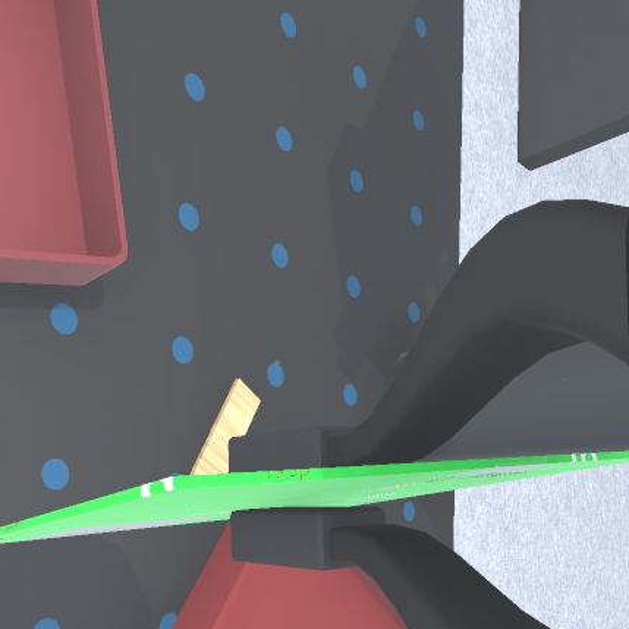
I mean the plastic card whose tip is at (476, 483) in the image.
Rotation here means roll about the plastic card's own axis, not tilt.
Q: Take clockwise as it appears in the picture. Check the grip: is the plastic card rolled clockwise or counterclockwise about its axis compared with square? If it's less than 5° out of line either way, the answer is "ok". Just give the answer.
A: Counterclockwise
